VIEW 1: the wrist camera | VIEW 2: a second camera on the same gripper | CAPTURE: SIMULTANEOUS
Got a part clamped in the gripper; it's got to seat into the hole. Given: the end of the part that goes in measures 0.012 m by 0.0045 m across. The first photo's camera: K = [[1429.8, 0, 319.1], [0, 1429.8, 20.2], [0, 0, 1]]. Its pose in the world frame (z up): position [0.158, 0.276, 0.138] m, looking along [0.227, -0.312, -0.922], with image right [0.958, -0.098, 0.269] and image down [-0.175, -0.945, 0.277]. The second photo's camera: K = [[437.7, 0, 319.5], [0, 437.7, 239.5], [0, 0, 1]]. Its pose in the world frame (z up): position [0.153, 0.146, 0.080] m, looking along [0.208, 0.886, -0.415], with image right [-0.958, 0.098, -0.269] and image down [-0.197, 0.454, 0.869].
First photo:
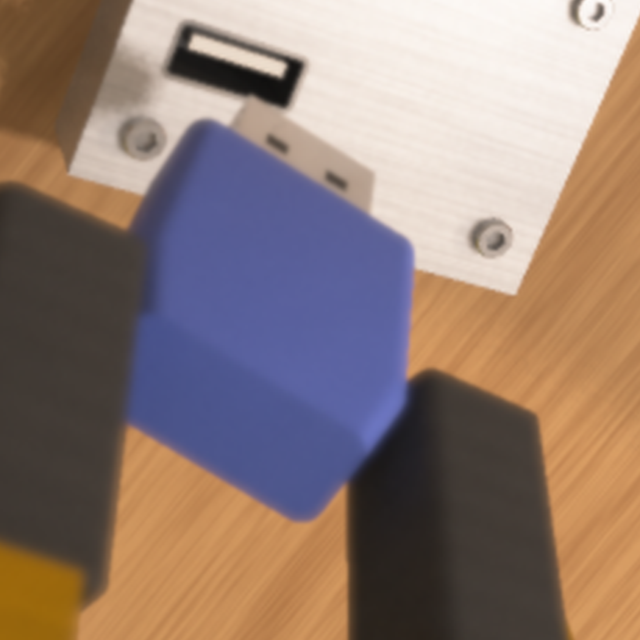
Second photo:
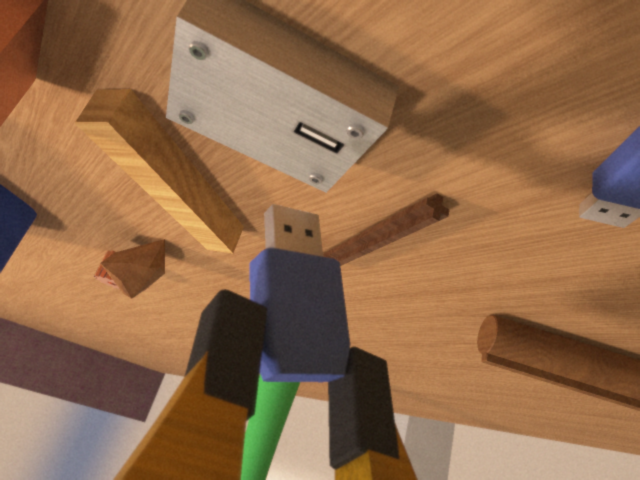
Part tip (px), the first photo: (299, 154)
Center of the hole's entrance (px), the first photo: (236, 67)
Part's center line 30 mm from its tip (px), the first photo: (244, 357)
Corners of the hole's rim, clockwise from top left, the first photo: (184, 22), (306, 61), (286, 109), (165, 72)
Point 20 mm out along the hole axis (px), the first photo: (289, 142)
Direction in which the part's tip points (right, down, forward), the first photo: [0.10, -0.32, 0.94]
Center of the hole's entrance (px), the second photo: (319, 138)
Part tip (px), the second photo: (291, 213)
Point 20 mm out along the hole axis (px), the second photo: (295, 205)
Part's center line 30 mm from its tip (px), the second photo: (301, 344)
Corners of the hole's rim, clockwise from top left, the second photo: (299, 121), (345, 144), (337, 154), (293, 132)
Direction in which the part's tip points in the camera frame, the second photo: [-0.10, -0.88, 0.46]
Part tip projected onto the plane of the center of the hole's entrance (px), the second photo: (318, 137)
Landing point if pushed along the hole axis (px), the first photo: (238, 68)
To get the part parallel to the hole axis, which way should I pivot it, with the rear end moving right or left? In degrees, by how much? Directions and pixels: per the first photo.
Right, 21°
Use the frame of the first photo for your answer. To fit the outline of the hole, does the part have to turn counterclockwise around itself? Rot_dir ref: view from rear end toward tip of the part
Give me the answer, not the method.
Yes
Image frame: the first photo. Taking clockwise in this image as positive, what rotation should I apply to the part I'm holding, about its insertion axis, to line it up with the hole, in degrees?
-10°
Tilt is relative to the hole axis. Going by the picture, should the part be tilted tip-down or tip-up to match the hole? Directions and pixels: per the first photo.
tip-down
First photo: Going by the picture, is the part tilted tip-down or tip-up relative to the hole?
tip-up
